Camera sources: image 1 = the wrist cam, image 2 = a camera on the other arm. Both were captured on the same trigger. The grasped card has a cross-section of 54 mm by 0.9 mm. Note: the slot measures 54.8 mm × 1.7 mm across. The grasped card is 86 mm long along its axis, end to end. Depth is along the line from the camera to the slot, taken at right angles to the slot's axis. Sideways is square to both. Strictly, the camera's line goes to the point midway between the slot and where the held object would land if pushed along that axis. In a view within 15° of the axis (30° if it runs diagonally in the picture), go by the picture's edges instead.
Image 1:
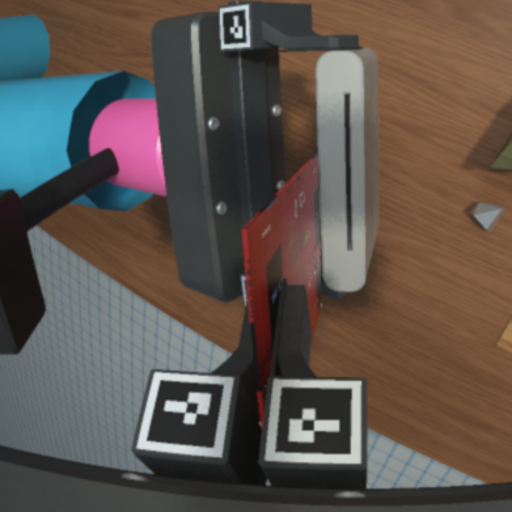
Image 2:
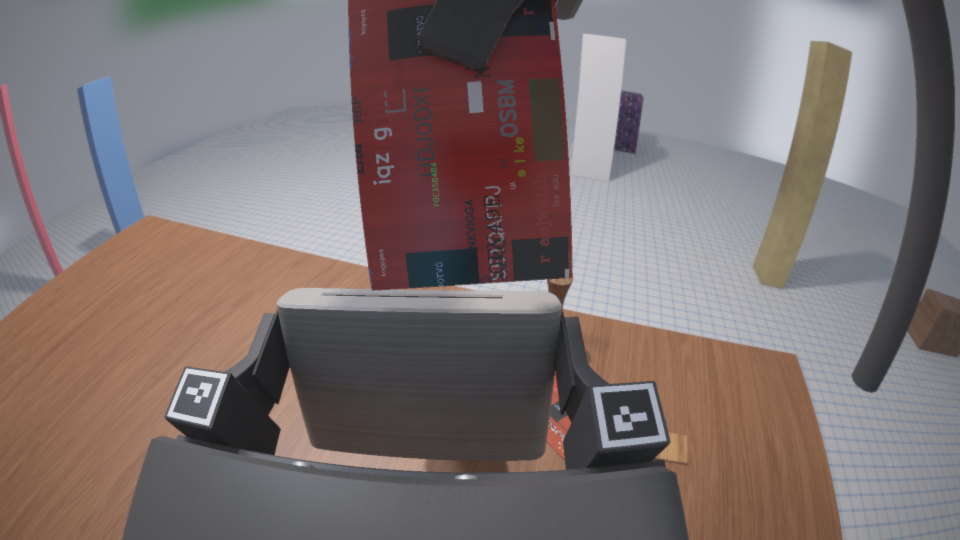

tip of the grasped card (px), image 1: (318, 233)
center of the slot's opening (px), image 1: (347, 175)
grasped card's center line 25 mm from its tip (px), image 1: (306, 259)
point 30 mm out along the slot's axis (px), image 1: (332, 203)
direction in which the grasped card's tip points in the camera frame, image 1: [0.05, -0.27, 0.96]
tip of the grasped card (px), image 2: (470, 284)
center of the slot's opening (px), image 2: (409, 295)
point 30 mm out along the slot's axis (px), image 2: (404, 193)
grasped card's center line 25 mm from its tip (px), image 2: (463, 188)
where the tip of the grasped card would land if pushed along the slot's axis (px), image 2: (470, 309)
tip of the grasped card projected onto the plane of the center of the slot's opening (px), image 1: (322, 226)
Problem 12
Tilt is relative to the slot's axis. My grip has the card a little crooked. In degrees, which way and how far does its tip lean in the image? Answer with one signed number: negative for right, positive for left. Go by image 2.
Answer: -4°
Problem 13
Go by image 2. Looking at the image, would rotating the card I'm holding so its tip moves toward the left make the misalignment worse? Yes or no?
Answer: No
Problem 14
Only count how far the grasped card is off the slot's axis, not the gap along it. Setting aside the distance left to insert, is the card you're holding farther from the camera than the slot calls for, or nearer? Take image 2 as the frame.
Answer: Nearer
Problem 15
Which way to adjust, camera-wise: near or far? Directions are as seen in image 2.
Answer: Far.
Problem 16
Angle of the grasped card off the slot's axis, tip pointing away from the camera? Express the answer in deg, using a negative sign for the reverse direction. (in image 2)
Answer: -4
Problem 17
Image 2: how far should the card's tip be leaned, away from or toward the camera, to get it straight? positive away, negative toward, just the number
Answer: +4°
